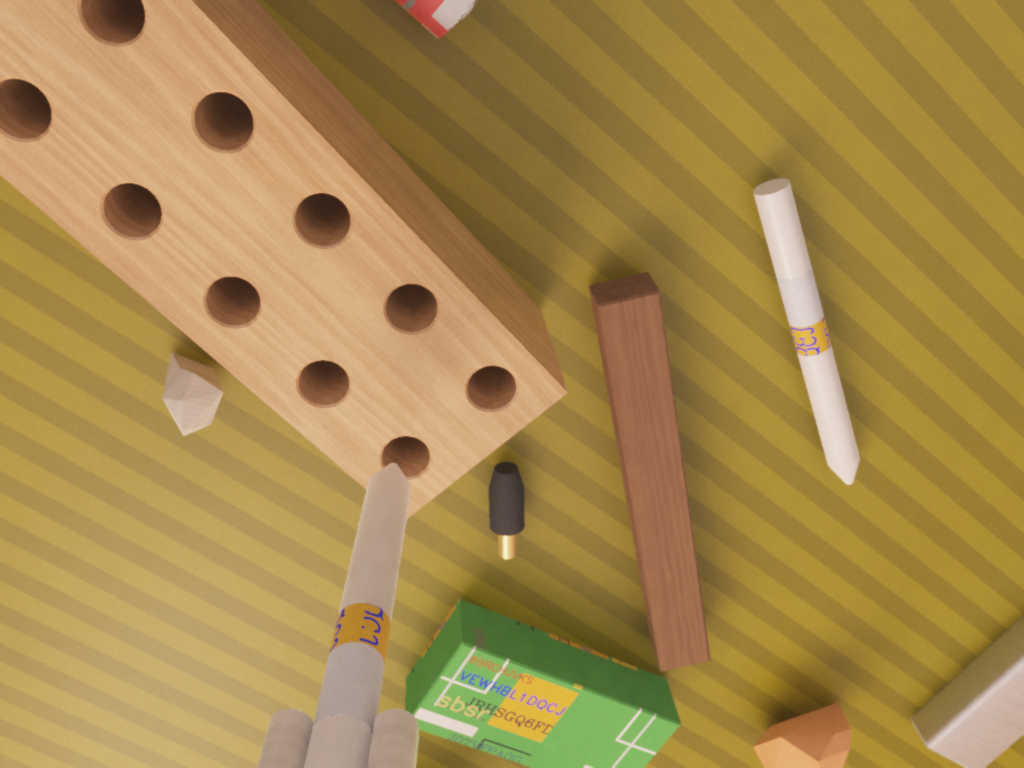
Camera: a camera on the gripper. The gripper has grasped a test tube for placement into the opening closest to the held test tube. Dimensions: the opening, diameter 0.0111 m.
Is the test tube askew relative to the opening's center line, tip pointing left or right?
Right
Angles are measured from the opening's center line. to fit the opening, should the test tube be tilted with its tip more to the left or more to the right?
left
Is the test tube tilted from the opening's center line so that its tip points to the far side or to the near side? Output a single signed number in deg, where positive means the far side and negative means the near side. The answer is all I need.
-1
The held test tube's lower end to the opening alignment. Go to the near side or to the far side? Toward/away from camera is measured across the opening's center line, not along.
Far side
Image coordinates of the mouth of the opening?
(406, 457)
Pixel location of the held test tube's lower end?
(393, 467)
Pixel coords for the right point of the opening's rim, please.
(430, 458)
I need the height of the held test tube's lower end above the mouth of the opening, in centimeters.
1.02 cm
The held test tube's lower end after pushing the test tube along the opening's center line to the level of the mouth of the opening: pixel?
(393, 443)
